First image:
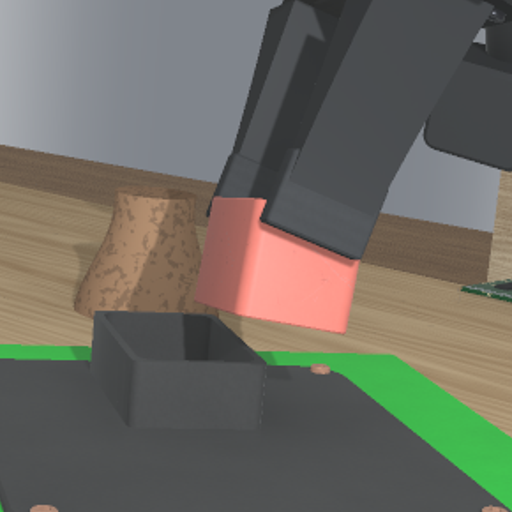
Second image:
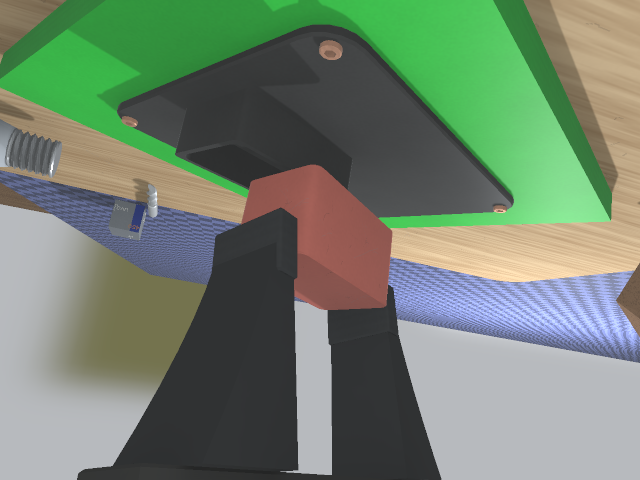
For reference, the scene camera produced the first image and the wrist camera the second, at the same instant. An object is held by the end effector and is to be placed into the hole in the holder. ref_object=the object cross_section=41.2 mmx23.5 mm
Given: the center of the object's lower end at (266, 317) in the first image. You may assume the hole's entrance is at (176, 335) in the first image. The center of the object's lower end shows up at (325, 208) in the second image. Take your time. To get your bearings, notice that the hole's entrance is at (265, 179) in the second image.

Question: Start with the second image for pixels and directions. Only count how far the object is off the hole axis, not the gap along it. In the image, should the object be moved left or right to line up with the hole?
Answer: Left
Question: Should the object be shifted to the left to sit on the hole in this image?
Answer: Yes
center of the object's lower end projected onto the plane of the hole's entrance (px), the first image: (263, 349)
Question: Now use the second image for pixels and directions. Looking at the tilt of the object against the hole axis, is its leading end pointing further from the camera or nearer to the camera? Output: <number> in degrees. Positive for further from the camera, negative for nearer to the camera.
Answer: 11.4
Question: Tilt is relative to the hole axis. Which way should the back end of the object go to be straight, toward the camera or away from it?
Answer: Away from the camera, by 11.4°.
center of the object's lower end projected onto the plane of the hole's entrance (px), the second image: (329, 186)
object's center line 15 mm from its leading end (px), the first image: (279, 246)
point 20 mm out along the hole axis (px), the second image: (252, 245)
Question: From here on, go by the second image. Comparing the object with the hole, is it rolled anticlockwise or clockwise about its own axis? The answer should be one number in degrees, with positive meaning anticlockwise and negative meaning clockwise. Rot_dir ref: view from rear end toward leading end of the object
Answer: -2.3
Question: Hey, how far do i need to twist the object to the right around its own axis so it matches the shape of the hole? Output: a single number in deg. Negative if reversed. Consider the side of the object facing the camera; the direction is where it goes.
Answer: -2.3
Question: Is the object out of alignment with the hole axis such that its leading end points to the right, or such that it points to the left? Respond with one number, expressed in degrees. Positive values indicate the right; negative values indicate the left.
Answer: 0.2
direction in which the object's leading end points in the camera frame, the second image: [0.14, -0.91, 0.40]
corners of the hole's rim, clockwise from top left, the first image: (101, 311), (208, 315), (259, 362), (139, 359)
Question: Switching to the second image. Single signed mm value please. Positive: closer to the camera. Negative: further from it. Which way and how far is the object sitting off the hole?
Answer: 4.8
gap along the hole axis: 6.8 mm
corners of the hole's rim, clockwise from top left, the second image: (180, 155), (238, 142), (341, 200), (284, 204)
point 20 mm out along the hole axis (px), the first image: (184, 243)
